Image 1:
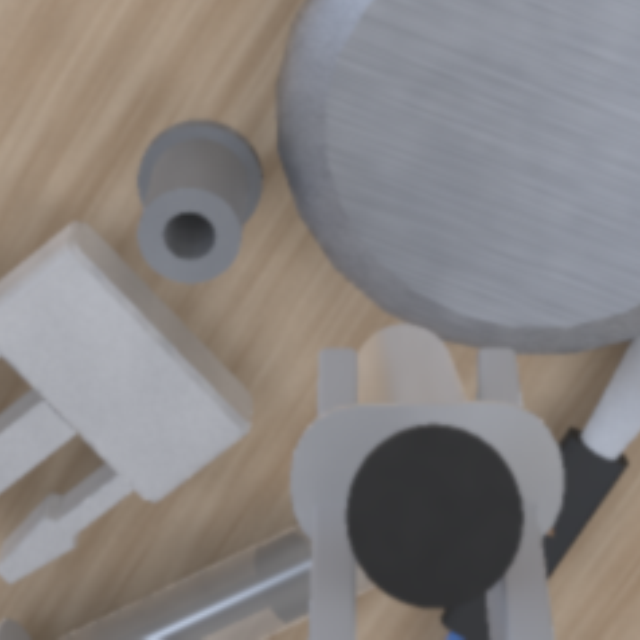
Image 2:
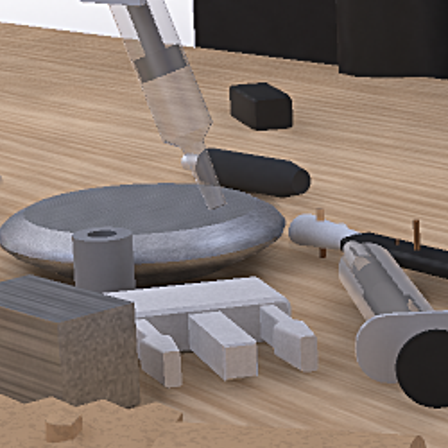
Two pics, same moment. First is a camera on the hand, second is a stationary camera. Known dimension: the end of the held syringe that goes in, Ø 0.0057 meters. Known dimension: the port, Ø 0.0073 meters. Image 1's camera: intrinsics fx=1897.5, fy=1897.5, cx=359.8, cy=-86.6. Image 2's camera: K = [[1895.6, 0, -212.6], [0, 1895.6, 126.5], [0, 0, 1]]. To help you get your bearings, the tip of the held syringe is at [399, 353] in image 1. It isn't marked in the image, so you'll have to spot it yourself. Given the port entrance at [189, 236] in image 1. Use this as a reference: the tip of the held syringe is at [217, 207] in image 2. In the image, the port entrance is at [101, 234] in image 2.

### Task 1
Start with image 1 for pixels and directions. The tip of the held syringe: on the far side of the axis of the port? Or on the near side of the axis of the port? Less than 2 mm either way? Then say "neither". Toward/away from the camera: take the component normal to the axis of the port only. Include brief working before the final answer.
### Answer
Image 1: tip at [399, 353], port at [189, 236]
Image 2: tip at [217, 207], port at [101, 234]
Let g be the gap along the axis, d the offset away from image 1's camera, and s the offset to the right in image 1
s ≈ 30.1 mm
In image 1 it looks 10.5 mm out along the axis: 0.43 g + 0.89 d - 0.12 s = 10.5
In image 2 it looks 5.1 mm out along the axis: 0.97 g - 0.12 d + 0.2 s = 5.1
Solving: g = 1.0 mm, d = 15.4 mm
Answer: Far side
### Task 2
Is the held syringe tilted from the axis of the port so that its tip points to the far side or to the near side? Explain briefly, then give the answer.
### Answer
Tip at [399, 353]
50 mm back along its center line: [413, 417]
If it were straight, that would be at [408, 567]
The difference has a component of 134.7 px to the near side
At about 7.76 px/mm, that's 134.7 / 7.76 = 17.4 mm
Its back end leans asin(17.4 / 50) = 20° that way, so its tip points to the far side
Answer: Far side
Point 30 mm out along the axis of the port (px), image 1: [168, 341]
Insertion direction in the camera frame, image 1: [0.00, -0.27, 0.96]
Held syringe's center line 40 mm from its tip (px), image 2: [157, 56]
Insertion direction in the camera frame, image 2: [0.09, 0.98, 0.16]
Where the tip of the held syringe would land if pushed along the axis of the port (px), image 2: [217, 210]
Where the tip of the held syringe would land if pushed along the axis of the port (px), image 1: [398, 349]
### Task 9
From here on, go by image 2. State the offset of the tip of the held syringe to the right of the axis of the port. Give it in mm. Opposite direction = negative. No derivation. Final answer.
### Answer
28.0
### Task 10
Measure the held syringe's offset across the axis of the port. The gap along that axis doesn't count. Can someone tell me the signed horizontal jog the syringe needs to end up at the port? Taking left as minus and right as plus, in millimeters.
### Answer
-28.0 mm
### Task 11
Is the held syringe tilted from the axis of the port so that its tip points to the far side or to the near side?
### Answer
Near side
